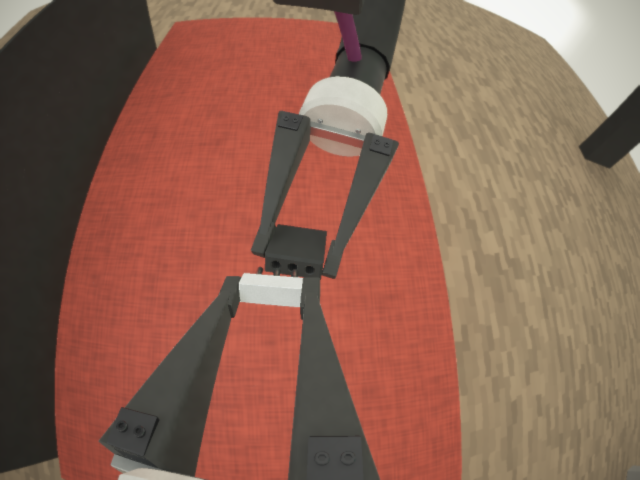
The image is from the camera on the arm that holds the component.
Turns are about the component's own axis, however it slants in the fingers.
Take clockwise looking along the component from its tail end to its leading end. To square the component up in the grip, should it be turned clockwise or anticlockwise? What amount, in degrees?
4 deg anticlockwise
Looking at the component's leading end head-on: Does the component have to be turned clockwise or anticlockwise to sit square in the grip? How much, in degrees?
4 deg clockwise
